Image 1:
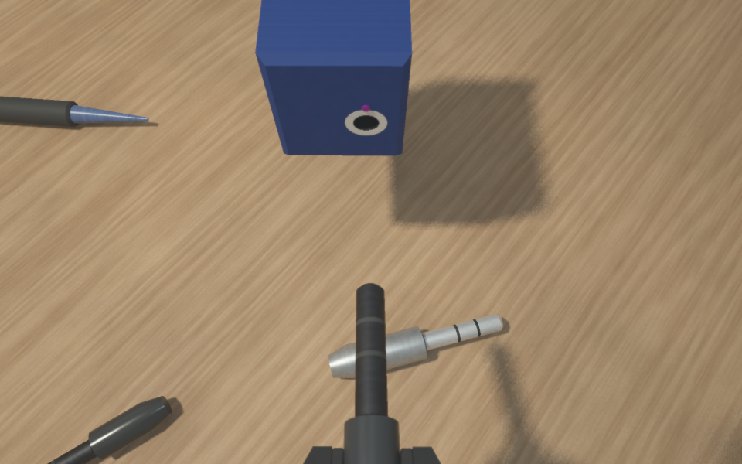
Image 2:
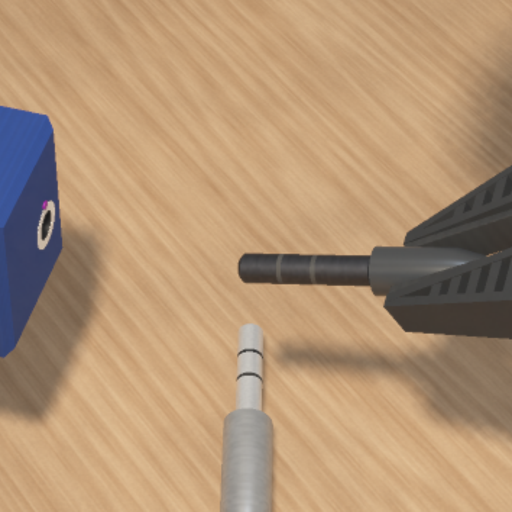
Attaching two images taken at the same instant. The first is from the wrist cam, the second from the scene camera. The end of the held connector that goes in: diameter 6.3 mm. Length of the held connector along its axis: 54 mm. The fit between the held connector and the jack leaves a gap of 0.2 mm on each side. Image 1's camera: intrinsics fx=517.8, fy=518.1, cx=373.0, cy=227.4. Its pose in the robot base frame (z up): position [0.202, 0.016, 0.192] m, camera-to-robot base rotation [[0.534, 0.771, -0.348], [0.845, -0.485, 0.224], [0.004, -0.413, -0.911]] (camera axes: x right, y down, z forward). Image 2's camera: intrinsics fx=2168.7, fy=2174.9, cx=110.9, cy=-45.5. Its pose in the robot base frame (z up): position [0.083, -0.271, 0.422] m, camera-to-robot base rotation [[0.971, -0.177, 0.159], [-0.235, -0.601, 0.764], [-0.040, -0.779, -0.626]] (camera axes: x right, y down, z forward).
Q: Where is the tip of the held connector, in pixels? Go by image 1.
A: x=370, y=288

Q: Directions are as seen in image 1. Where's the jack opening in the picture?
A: x=366, y=123

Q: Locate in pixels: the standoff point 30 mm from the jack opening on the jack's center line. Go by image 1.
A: x=365, y=229

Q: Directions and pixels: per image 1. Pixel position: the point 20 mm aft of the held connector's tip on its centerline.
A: x=371, y=373

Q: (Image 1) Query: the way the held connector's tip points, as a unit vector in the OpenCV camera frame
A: [-0.01, -0.78, 0.63]

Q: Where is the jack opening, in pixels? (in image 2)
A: x=46, y=225

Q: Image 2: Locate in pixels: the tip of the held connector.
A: x=241, y=268

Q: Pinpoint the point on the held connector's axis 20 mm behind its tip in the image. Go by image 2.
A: x=330, y=270

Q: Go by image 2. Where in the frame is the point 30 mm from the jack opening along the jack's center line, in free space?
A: x=177, y=254

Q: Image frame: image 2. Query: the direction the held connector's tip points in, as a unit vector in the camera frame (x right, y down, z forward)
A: [-0.91, 0.04, 0.41]

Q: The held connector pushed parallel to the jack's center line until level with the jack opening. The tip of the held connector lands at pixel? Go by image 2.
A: x=48, y=225

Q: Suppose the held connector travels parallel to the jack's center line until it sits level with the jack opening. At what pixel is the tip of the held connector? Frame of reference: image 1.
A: x=370, y=125

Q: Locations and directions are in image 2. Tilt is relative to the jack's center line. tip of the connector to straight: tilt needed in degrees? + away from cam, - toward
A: -11°

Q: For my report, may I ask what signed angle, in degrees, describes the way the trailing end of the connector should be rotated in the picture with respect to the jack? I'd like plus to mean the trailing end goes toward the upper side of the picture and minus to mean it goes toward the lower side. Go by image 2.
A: -10°

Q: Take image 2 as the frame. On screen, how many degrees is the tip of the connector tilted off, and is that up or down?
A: 10°, down

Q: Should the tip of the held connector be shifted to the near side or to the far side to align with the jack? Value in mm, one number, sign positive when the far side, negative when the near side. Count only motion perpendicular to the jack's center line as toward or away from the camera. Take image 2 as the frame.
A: -1.7

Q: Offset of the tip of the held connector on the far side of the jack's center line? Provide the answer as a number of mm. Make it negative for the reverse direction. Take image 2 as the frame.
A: 1.7

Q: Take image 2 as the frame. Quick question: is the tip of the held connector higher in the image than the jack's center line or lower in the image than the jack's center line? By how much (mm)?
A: 0.0 mm
